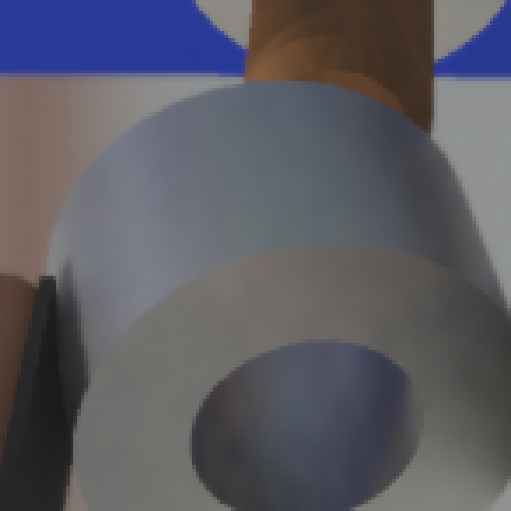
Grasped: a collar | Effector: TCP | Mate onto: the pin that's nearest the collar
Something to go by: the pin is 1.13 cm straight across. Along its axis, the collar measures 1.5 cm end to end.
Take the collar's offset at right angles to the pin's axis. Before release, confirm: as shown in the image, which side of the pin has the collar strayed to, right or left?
Left
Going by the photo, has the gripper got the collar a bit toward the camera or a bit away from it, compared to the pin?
A bit away from the camera, 1 mm.
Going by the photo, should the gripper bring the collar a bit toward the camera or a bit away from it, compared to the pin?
A bit toward the camera, 1 mm.
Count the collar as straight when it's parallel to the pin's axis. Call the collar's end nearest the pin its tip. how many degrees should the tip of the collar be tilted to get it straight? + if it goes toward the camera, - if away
+3°
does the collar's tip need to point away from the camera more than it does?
no
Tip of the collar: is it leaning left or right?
Left.
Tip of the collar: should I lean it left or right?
Right.
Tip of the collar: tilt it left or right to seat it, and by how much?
Right by 12°
